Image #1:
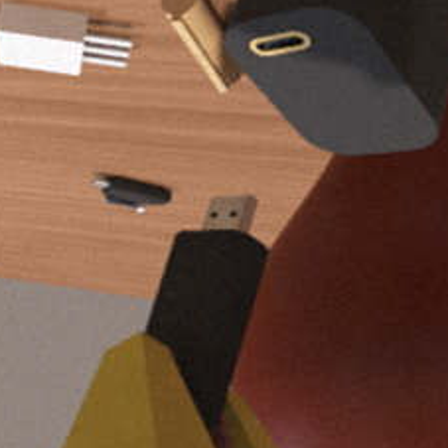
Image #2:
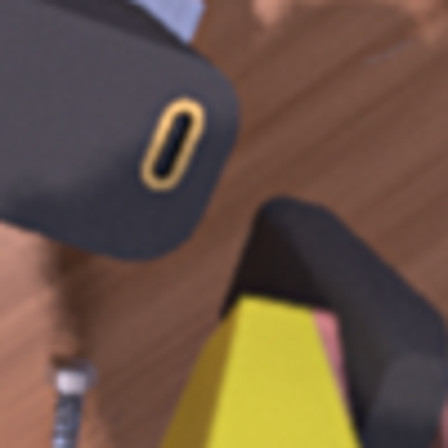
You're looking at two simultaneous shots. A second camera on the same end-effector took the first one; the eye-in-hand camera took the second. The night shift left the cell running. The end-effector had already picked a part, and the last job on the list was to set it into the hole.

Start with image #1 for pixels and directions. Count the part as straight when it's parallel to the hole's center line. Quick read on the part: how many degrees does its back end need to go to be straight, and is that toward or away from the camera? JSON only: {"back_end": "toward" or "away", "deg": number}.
{"back_end": "toward", "deg": 4}
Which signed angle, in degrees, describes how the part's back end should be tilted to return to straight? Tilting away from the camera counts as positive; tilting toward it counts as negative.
-4°
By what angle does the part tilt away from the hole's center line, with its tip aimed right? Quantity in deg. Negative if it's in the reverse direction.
-1
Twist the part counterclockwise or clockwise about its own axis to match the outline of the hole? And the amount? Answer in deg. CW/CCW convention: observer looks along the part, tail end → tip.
Clockwise, 4 degrees
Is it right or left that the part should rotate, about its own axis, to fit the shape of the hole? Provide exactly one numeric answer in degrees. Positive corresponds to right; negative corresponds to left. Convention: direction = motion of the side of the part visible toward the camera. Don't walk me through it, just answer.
+4
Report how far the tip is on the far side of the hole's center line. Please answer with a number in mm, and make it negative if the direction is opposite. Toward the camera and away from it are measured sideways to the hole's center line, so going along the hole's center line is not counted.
-0.1
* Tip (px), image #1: [234, 198]
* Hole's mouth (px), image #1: [279, 43]
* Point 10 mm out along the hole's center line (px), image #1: [262, 95]
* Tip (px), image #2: [254, 246]
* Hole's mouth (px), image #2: [172, 145]
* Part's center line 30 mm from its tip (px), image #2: [364, 370]
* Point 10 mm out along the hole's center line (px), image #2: [200, 175]
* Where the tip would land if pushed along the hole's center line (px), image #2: [166, 149]
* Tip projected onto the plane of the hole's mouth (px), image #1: [284, 44]
